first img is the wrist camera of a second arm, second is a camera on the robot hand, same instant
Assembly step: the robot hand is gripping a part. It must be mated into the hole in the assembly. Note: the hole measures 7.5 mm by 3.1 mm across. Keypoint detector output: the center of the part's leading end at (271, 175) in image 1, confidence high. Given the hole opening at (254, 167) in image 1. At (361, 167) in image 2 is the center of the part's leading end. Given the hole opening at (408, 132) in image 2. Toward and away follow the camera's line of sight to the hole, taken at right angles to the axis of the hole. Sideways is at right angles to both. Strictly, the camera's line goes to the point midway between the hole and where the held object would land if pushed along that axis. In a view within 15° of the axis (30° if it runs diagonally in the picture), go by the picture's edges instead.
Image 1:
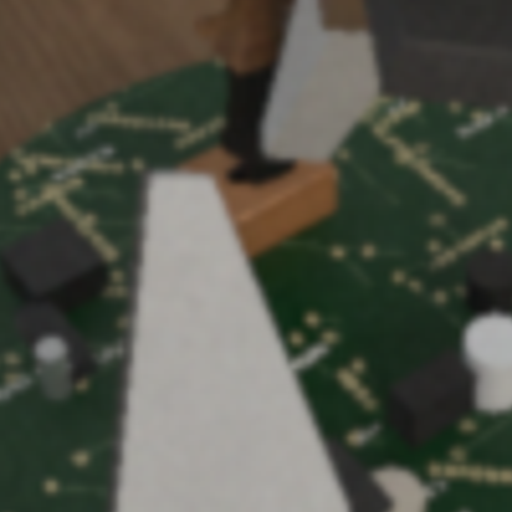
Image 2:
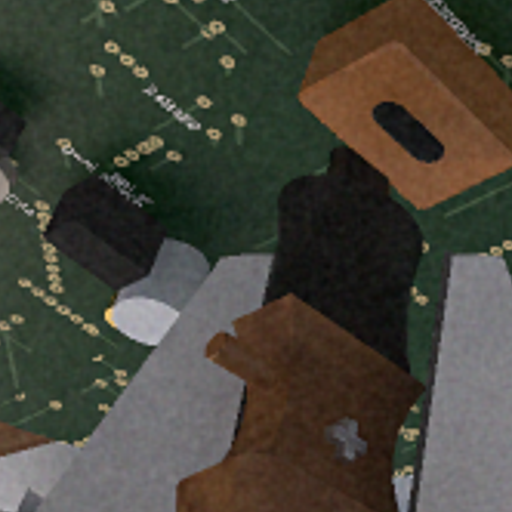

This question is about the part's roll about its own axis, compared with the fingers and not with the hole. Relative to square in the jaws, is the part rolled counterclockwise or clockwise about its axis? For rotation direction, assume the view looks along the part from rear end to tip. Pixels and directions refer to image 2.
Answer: Counterclockwise

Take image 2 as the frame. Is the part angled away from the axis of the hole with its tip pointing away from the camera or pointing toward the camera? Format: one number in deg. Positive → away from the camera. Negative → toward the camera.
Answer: -3

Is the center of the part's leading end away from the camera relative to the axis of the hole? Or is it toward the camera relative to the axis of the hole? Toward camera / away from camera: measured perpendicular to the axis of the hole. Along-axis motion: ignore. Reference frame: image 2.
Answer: Away

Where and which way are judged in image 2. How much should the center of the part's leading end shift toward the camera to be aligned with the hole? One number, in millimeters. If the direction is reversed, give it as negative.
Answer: 3.2
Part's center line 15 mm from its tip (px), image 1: (278, 76)
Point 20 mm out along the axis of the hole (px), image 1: (248, 44)
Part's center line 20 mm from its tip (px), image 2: (333, 352)
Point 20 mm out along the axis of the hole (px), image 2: (362, 300)
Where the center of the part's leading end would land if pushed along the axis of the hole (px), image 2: (367, 148)
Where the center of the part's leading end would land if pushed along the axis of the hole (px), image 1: (271, 190)

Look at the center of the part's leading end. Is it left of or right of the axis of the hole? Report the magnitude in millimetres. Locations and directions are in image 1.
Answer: 2.0 mm right

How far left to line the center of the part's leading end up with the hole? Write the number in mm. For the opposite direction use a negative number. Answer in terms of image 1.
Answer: 2.0
